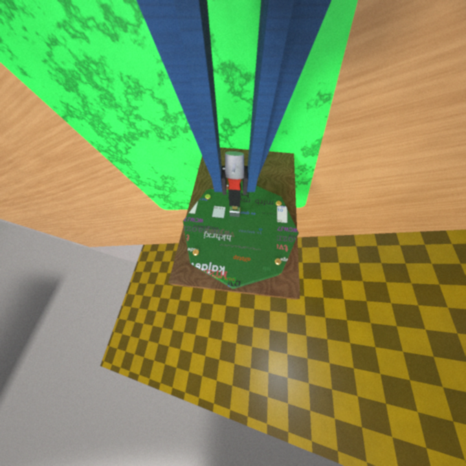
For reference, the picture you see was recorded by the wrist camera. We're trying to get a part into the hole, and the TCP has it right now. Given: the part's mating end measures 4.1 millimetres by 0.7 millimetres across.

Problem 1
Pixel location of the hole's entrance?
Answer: (234, 209)

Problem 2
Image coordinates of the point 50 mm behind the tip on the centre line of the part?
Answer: (234, 161)

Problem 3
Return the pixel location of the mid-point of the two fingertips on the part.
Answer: (234, 188)

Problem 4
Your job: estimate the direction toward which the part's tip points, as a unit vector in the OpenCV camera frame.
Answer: [0.00, 0.39, 0.92]

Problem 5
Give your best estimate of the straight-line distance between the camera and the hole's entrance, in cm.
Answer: 14.3 cm

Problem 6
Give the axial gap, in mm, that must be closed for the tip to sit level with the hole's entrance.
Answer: 5.1 mm

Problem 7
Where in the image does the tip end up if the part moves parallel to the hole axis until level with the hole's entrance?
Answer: (234, 212)

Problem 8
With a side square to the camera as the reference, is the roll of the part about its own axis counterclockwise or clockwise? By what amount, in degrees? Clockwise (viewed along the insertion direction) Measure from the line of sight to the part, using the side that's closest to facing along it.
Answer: Unclear from this view: probably between 37° clockwise and 17° counterclockwise. I'd look again from closer, or from another side.

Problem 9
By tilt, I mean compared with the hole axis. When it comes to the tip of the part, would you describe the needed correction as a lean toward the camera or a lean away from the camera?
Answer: Toward

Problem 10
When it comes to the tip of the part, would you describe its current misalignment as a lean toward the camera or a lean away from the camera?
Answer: Away

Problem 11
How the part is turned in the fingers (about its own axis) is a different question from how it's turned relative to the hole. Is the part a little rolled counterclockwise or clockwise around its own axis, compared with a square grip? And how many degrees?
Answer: Can't tell exactly from this view: probably between 24° clockwise and 30° counterclockwise. I'd look again from closer, or from another side.

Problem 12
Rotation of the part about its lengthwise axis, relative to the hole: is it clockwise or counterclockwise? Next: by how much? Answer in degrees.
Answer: Hard to tell from this view: probably between 32° clockwise and 22° counterclockwise. A closer look or another angle would help.

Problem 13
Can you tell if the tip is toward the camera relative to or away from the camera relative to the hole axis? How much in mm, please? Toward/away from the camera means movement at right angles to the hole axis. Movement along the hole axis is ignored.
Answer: toward, 2.5 mm
